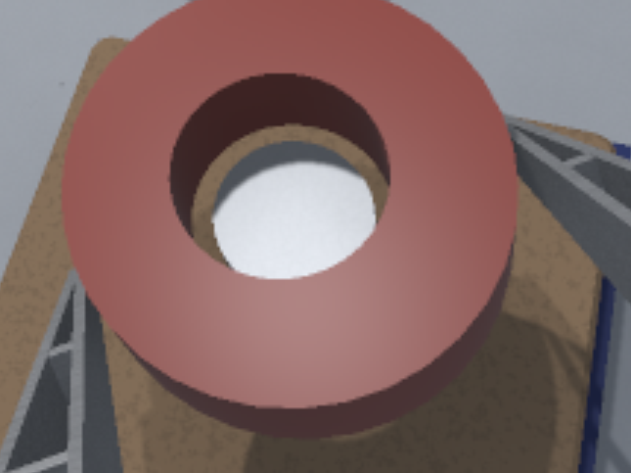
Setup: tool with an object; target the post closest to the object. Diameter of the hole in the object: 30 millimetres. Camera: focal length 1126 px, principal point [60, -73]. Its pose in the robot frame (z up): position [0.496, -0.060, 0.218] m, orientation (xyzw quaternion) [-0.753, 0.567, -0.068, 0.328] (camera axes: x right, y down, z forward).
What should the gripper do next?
It's lined up and straight, so slide it straight on.
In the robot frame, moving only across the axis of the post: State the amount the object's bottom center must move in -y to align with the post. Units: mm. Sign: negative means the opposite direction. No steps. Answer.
0
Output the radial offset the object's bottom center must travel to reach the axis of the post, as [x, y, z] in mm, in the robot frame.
[1.2, 0.3, 0.0]
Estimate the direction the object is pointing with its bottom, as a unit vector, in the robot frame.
[0.00, 0.00, -1.00]
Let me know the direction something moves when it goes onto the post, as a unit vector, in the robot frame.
[0.00, 0.00, -1.00]
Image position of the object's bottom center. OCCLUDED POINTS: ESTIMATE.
[291, 217]
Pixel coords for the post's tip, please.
[292, 214]
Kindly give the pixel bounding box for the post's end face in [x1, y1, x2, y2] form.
[213, 141, 374, 294]
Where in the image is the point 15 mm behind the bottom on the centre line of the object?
[278, 177]
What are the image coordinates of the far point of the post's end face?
[271, 143]
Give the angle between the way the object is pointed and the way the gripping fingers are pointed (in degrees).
50 degrees
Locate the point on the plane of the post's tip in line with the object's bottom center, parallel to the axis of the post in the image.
[292, 222]
